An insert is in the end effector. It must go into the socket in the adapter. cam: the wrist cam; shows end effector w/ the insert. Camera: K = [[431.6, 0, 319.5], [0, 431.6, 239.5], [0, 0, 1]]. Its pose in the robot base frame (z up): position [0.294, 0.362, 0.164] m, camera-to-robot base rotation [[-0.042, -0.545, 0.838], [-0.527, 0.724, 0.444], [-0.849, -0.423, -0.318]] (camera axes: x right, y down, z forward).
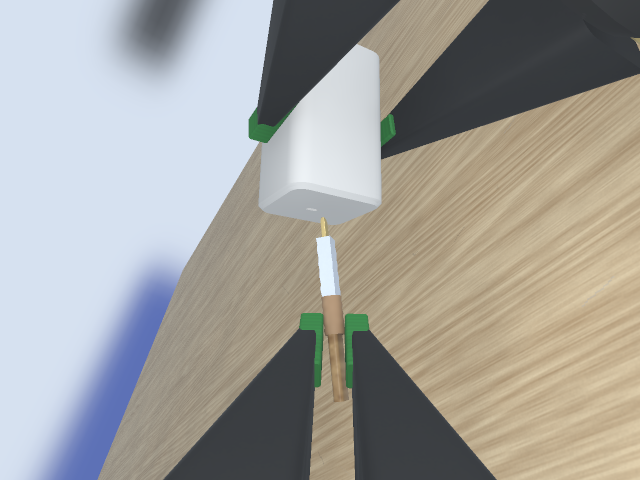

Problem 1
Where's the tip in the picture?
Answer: (323, 218)

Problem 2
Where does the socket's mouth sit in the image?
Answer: (312, 209)

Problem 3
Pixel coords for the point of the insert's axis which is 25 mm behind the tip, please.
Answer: (331, 294)

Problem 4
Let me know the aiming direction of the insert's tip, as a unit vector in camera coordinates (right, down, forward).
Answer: [-0.09, -0.95, 0.30]

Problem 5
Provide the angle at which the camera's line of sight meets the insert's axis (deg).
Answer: 69.7

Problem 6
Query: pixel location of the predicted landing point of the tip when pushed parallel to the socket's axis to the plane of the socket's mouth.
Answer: (323, 208)

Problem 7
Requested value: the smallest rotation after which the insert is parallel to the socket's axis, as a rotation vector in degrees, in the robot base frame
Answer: [4, 2, -5]

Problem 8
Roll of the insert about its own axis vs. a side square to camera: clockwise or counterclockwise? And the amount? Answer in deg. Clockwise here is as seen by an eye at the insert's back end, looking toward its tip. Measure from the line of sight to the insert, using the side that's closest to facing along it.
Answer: Unclear from this view: probably between 9.0 degrees clockwise and 33.0 degrees counterclockwise. A closer look or another angle would help.

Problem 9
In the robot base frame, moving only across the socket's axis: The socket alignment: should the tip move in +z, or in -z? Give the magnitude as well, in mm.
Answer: 3 mm +z

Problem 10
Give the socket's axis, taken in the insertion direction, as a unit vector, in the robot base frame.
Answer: [0.73, -0.60, 0.31]

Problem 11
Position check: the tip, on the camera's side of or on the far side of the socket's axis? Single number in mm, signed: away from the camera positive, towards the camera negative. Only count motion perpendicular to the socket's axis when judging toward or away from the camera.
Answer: -1

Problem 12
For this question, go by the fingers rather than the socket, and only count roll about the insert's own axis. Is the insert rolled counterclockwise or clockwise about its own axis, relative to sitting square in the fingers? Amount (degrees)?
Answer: Hard to tell from this view: probably between 21.0 degrees clockwise and 22.0 degrees counterclockwise. I'd look again from closer, or from another side.

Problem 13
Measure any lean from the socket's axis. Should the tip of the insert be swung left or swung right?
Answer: It should be swung right.

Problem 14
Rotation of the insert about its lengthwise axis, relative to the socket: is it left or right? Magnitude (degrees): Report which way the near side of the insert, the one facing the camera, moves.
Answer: Unclear from this view: probably between 36.0 degrees right and 79.0 degrees right. I'd look again from closer, or from another side.

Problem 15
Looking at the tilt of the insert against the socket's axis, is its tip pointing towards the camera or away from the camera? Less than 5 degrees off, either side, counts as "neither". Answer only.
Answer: neither

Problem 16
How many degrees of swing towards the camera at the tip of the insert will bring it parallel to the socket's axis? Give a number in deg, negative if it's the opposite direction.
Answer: 3.4
